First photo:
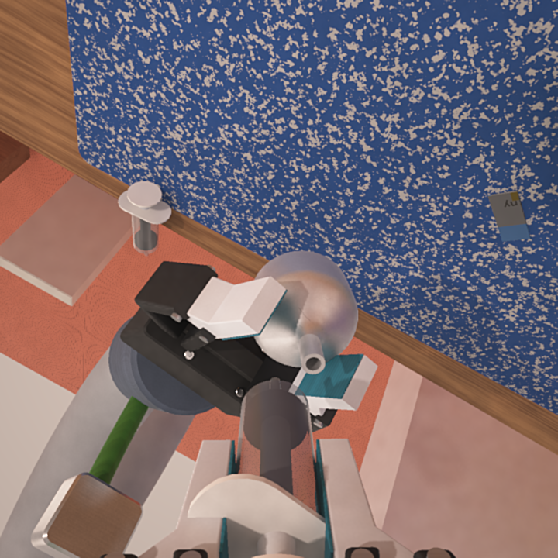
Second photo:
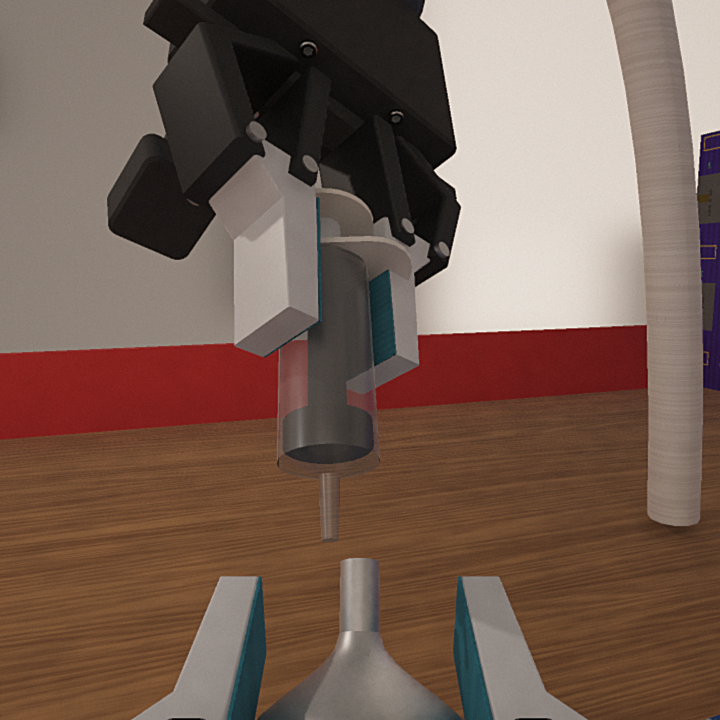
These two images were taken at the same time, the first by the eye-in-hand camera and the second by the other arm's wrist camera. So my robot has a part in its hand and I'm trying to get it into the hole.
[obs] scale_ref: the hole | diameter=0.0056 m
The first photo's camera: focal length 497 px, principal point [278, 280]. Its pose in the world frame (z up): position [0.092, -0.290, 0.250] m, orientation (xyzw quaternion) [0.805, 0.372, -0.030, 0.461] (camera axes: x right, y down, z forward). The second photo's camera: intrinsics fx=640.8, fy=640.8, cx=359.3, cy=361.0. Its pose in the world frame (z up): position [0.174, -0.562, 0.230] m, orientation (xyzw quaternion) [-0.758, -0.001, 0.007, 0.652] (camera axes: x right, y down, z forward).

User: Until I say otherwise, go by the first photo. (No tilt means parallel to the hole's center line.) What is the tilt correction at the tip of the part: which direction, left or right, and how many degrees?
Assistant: Left, 2°
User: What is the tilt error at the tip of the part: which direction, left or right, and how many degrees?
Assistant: Right, 2°
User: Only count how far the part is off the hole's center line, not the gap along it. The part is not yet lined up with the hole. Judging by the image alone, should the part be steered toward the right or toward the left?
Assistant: Toward the right
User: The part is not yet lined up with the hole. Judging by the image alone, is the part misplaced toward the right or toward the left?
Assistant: Toward the left
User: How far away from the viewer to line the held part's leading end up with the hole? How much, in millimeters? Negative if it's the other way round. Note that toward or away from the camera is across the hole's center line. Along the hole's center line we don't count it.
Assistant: -4.4
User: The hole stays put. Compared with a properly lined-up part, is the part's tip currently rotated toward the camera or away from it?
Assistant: The tip is rotated 2° away from the camera.
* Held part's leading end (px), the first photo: [275, 381]
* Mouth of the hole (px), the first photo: [313, 364]
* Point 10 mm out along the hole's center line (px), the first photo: [316, 379]
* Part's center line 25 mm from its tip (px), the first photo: [275, 425]
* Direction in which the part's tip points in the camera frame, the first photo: [-0.01, -0.36, 0.93]
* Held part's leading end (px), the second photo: [330, 540]
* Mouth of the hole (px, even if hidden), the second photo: [359, 562]
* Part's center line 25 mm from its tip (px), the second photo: [327, 427]
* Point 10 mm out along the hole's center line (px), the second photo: [359, 517]
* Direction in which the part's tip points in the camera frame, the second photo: [0.04, 0.87, -0.49]
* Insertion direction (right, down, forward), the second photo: [0.00, 0.87, -0.49]
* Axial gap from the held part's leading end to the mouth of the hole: 1.4 mm
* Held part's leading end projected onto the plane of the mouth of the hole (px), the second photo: [330, 547]
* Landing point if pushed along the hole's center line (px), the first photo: [274, 379]
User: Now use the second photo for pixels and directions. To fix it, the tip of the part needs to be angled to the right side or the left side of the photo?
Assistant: It needs to be angled to the left side.
